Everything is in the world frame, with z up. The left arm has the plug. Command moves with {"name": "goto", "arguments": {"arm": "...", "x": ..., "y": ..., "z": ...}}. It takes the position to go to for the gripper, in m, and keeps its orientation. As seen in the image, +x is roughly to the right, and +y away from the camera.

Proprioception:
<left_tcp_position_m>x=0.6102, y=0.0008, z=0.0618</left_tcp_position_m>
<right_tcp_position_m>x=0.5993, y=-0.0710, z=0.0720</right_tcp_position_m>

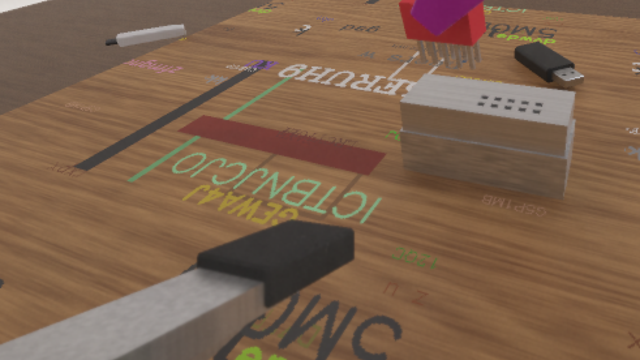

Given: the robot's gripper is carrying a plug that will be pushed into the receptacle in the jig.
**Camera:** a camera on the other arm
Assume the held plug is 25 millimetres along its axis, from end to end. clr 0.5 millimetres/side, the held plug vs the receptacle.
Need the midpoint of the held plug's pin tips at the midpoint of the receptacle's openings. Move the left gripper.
{"name": "goto", "arguments": {"arm": "left", "x": 0.6319, "y": -0.0069, "z": 0.0489}}
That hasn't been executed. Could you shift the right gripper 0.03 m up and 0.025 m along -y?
{"name": "goto", "arguments": {"arm": "right", "x": 0.5993, "y": -0.0960, "z": 0.1020}}
